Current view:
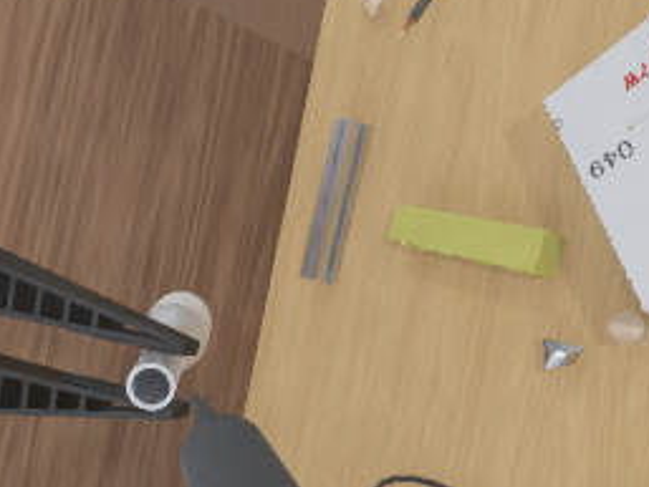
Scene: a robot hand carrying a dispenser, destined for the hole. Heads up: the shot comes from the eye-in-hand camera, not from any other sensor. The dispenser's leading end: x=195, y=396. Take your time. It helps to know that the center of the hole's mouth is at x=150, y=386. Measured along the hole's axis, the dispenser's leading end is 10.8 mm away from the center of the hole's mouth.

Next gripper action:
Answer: Swing the dispenser's tail end 9° left and 5° farther from the camera, pivoting on its tip. Move the dispenser 12.1 mm left and 4.6 mm farther from the camera. Then push it straight in.
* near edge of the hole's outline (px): x=157, y=368
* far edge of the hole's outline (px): x=144, y=404
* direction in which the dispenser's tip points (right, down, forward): [-0.20, -0.13, 0.97]
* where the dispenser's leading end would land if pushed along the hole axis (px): x=197, y=385
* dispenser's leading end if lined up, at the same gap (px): x=145, y=397
